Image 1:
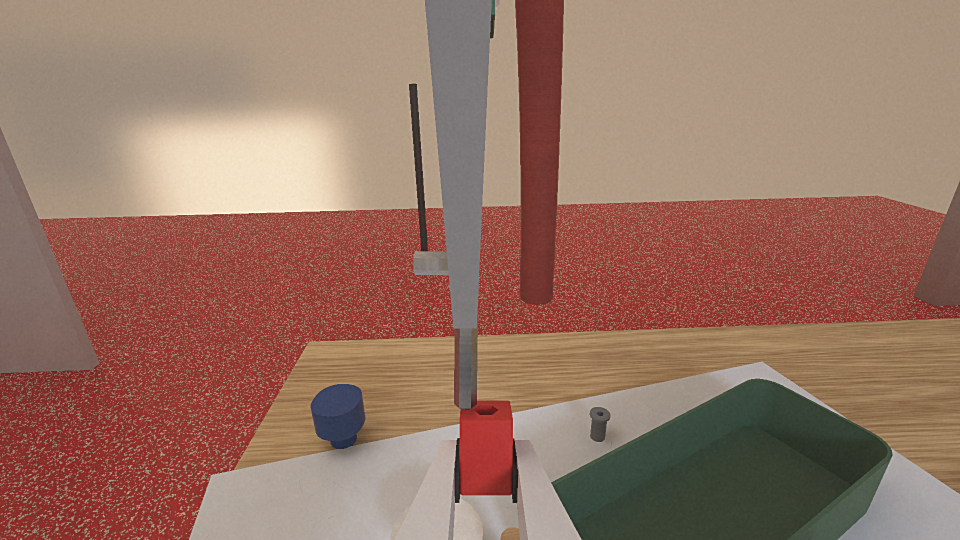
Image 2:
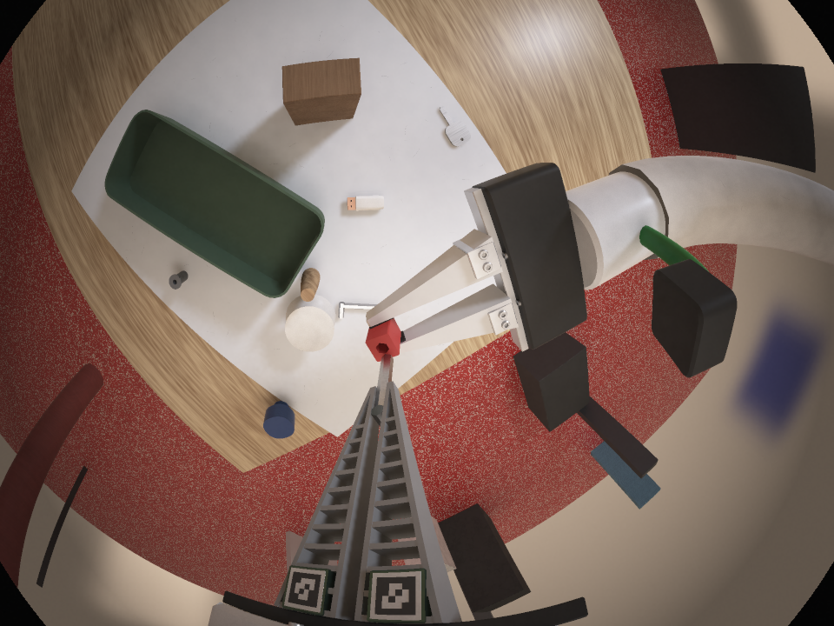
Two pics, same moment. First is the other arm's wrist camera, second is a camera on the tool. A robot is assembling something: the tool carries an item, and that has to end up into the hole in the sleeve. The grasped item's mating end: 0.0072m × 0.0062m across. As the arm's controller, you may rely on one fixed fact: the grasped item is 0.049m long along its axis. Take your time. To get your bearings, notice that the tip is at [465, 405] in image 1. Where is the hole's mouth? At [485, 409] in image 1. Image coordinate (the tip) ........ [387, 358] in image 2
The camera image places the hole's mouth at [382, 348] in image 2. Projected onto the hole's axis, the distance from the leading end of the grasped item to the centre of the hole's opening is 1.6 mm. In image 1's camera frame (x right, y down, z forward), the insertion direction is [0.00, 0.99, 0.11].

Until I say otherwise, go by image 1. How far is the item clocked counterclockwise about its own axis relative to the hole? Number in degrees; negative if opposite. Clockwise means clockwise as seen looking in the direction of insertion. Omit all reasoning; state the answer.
-1

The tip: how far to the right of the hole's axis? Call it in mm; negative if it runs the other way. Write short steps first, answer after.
Tip at [465, 405], hole at [485, 409]
Gap along the axis ≈ 1.6 mm
Pushed straight in, it lands at [465, 410]
Its miss has a component of 20.6 px left
Scale that way ≈ 3.16 px/mm
Offset = 20.6 / 3.16 = 6.5 mm
Final answer: -6.5

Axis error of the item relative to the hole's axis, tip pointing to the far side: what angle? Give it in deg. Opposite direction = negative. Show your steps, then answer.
If it were straight, the item would be seen about 67° from end-on
It's seen about 66° from end-on
Its rear end leans 67 - 66 = 1° to the near side, so its tip points to the far side
Final answer: +1

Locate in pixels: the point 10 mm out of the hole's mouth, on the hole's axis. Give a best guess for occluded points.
[486, 379]

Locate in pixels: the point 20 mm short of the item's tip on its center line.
[466, 344]

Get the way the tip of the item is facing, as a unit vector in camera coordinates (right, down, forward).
[-0.01, 0.99, 0.12]

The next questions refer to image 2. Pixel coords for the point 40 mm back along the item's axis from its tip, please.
[381, 407]

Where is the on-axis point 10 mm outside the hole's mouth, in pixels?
[380, 358]

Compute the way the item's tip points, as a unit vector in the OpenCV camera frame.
[-0.01, -0.47, 0.88]

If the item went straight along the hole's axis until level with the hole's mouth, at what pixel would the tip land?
[387, 356]
